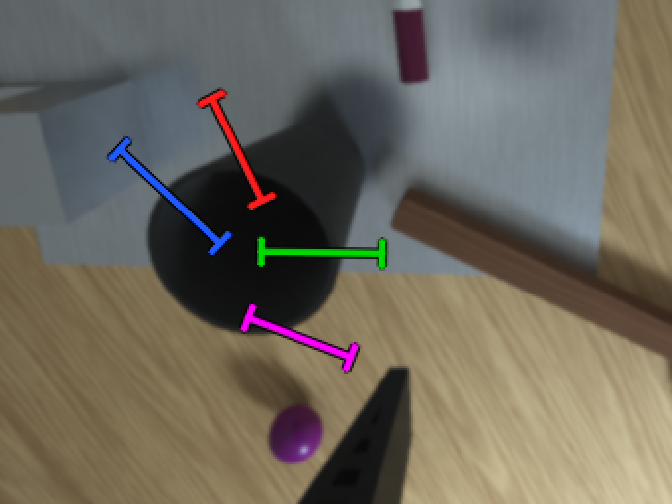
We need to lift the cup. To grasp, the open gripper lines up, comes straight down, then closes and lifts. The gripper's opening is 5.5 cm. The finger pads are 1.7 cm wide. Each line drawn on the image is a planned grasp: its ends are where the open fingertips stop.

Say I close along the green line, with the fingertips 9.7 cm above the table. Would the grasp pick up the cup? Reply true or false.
true
